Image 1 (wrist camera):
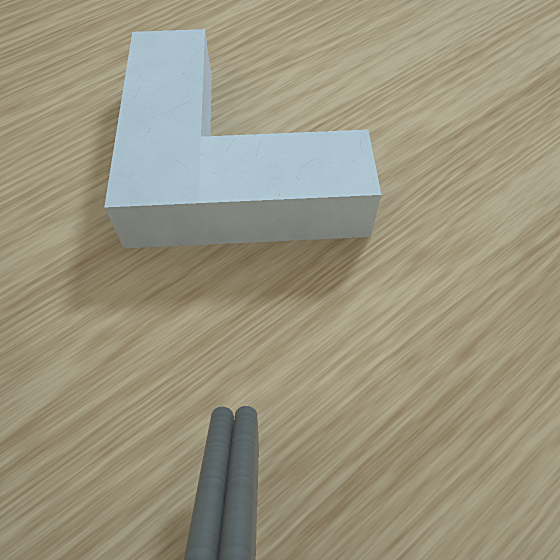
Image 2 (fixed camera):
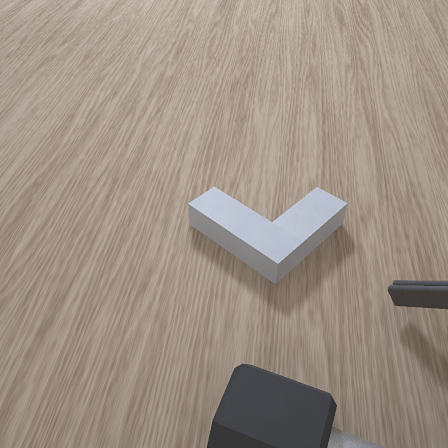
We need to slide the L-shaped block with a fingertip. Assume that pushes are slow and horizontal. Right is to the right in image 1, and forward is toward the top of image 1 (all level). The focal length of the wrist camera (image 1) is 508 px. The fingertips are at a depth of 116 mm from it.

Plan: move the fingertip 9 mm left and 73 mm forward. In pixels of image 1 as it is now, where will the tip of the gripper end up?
(215, 189)

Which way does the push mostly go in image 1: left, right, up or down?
up

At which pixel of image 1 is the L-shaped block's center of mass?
(211, 151)

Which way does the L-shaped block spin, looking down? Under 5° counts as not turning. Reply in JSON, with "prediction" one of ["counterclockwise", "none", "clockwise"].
{"prediction": "none"}

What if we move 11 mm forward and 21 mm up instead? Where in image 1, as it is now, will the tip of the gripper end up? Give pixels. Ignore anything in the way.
(229, 352)

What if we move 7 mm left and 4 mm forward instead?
(204, 416)
